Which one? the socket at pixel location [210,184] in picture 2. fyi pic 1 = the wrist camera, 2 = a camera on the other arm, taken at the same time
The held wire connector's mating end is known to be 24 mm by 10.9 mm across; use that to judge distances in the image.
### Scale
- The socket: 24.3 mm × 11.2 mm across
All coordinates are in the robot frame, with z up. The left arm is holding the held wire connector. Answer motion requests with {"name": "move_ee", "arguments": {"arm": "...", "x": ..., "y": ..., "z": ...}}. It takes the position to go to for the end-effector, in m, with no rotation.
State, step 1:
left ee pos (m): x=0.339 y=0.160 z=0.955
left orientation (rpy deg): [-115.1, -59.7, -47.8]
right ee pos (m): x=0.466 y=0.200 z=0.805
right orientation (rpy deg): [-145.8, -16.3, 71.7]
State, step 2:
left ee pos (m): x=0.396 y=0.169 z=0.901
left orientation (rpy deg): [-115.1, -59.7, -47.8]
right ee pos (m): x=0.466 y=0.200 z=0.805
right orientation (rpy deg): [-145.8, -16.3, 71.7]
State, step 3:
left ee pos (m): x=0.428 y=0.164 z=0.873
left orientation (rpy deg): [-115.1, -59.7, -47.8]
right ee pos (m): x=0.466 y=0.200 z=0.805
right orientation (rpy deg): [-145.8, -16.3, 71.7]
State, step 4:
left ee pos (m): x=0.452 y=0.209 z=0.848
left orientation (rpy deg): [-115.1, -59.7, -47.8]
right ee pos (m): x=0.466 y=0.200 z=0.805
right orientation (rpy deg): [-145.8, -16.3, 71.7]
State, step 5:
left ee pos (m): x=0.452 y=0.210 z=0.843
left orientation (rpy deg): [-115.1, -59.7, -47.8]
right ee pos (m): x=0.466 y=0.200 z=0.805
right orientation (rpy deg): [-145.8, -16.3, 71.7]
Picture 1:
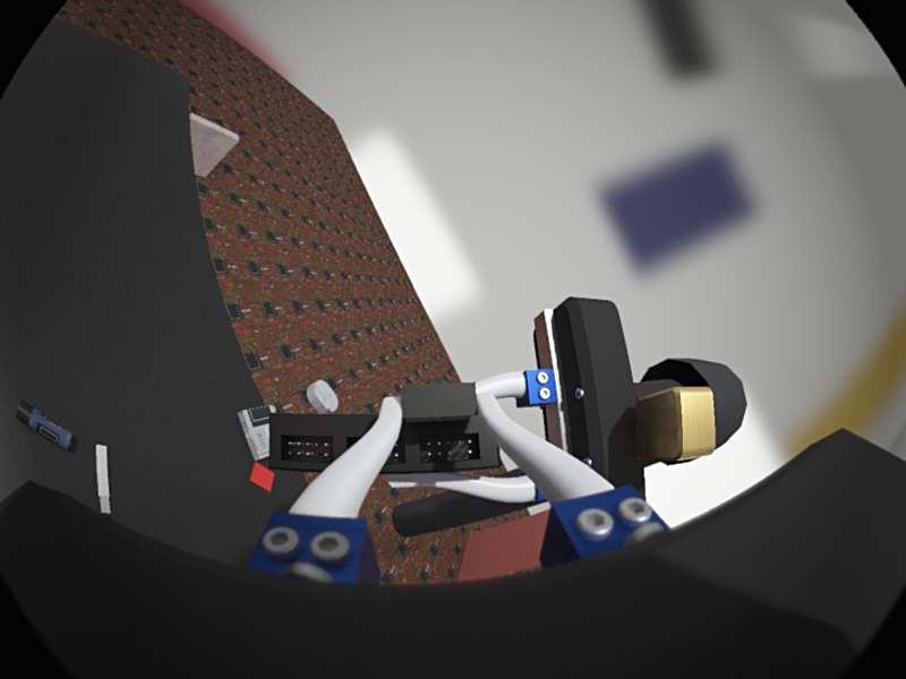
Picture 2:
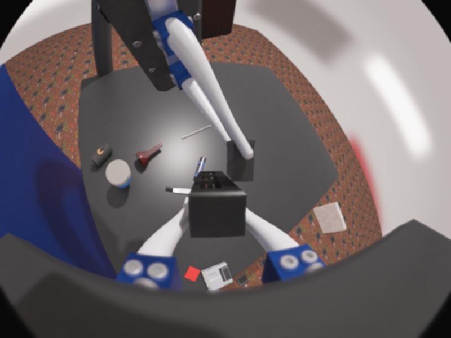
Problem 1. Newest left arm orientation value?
[-115.1, -59.7, -47.8]
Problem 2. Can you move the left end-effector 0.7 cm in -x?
{"name": "move_ee", "arguments": {"arm": "left", "x": 0.445, "y": 0.210, "z": 0.843}}
